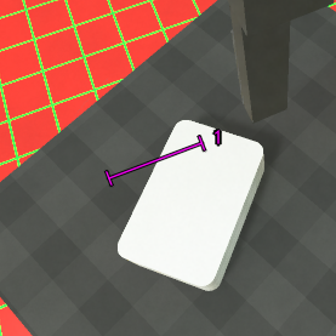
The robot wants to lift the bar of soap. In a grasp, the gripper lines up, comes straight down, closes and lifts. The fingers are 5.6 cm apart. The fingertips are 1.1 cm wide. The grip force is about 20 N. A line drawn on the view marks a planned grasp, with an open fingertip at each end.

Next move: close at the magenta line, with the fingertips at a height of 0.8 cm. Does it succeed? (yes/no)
no
